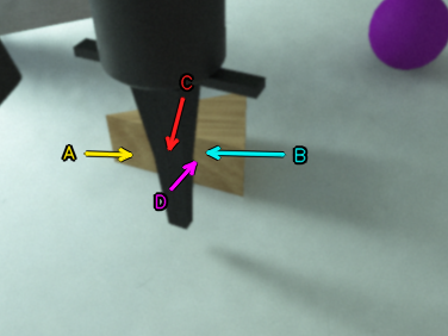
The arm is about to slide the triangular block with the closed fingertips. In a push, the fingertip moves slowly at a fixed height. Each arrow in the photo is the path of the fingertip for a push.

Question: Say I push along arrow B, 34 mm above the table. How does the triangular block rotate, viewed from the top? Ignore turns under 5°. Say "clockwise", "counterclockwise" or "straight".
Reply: clockwise
